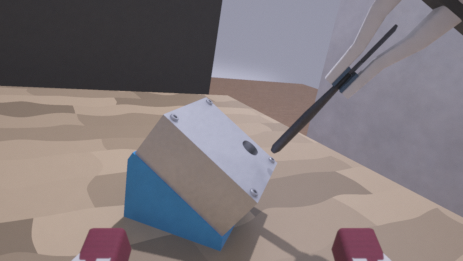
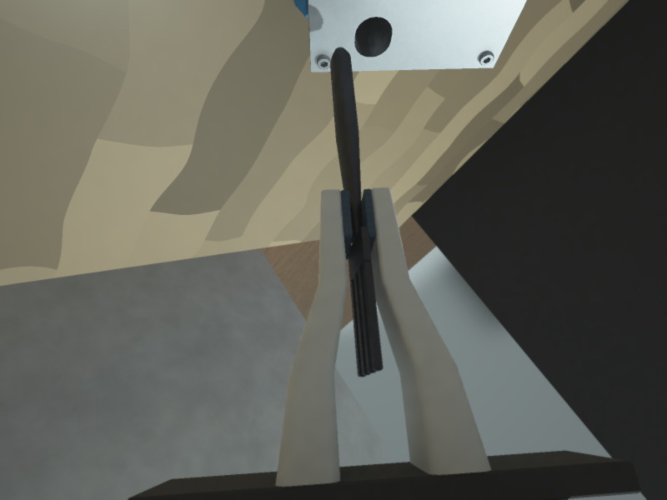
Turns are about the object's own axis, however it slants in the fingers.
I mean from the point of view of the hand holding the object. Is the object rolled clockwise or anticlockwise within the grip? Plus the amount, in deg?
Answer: Clockwise, 8°

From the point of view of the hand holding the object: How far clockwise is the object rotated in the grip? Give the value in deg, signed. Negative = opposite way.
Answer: 8

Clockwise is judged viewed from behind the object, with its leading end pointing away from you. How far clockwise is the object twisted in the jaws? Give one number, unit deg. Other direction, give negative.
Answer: 8

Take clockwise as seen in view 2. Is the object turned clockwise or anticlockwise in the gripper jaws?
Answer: Clockwise
